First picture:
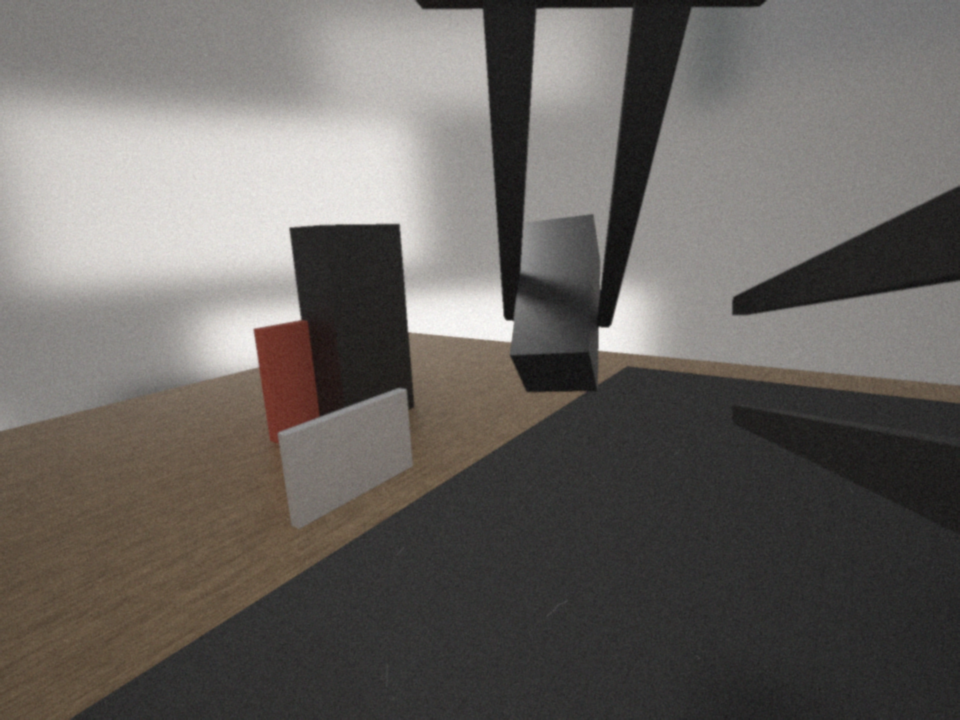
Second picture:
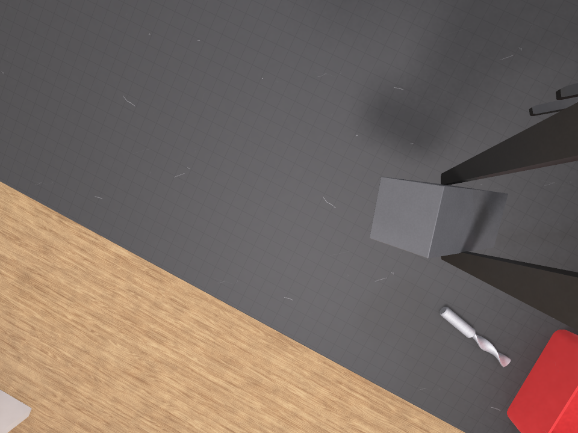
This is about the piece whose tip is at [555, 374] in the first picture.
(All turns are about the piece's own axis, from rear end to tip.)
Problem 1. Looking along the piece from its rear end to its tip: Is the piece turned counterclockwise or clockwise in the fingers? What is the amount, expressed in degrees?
clockwise, 13°
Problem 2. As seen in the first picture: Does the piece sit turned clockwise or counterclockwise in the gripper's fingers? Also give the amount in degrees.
counterclockwise, 13°
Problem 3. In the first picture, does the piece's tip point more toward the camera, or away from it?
toward
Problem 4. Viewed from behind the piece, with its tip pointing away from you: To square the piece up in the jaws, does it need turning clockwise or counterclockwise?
counterclockwise
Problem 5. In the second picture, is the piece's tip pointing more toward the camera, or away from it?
away
